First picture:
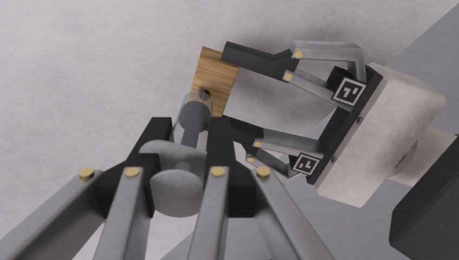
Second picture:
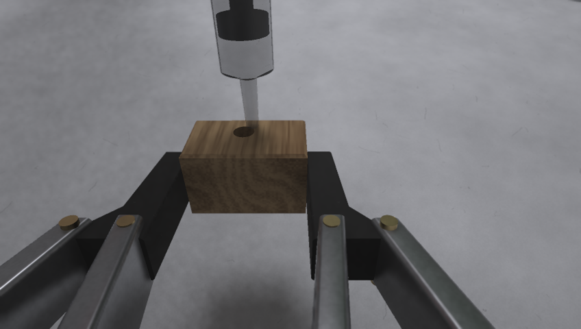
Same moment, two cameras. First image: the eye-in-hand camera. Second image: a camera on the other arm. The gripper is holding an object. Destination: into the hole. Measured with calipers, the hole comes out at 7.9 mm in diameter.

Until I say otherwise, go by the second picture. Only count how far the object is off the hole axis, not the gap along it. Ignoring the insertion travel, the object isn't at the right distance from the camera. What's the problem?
It's too far from the camera.

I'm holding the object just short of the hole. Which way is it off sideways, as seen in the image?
Right.

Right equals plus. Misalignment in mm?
3 mm

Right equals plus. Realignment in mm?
-3 mm
